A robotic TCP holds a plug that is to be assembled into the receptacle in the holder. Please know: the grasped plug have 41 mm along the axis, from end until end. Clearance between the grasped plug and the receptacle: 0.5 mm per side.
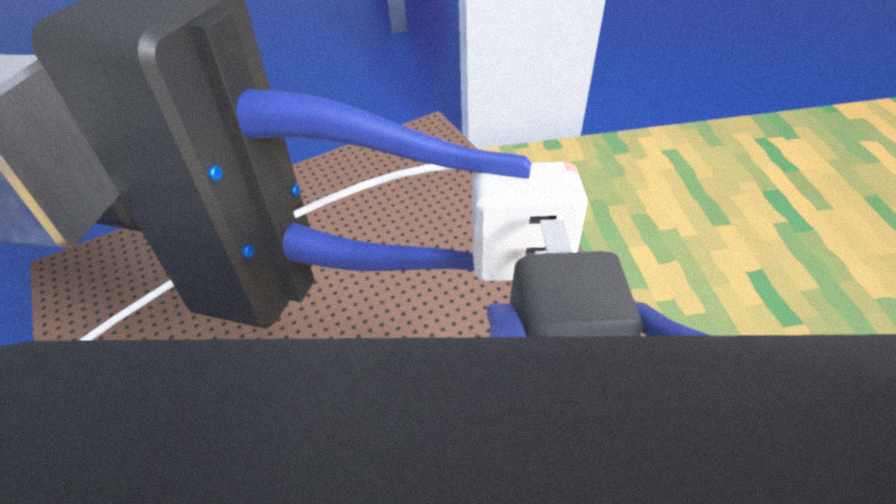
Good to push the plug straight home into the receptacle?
No. Tilt the plug's tail end 3° toward the camera, pivoting on its leading end. Move the plug 2.0 mm left and 5.4 mm away from the camera. Then guide it straight in.
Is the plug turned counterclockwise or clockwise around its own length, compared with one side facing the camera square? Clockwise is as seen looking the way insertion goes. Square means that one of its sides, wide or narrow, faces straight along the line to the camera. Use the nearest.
clockwise
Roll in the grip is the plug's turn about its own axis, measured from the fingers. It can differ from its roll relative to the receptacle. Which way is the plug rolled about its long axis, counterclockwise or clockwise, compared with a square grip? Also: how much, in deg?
0°
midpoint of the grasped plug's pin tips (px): (548, 236)
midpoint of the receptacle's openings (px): (540, 235)
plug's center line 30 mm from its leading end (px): (569, 324)
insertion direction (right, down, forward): [-0.03, -0.70, 0.71]
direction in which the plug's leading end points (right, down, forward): [-0.04, -0.74, 0.68]
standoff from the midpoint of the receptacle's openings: 6.7 mm
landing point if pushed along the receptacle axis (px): (544, 221)
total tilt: 3°
